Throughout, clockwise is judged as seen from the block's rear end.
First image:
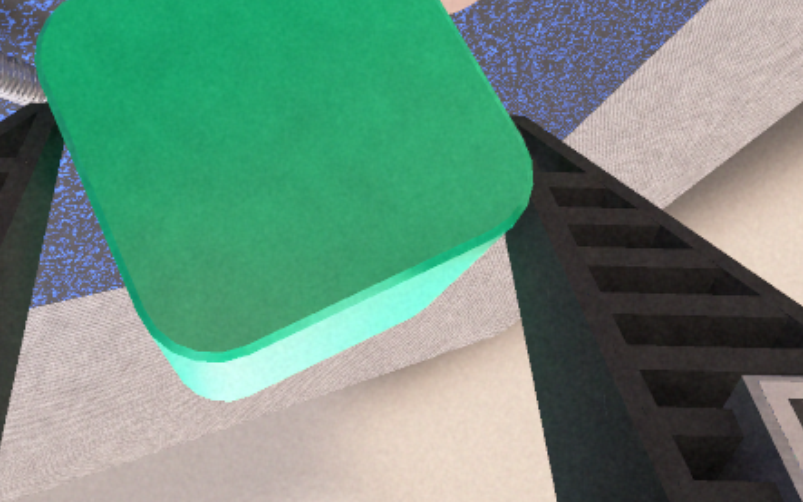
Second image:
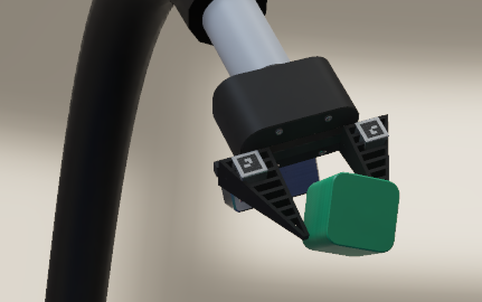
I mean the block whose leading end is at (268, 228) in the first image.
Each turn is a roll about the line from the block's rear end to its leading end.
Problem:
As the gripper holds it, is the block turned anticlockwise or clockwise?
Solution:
anticlockwise

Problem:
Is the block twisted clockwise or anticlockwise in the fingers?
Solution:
anticlockwise
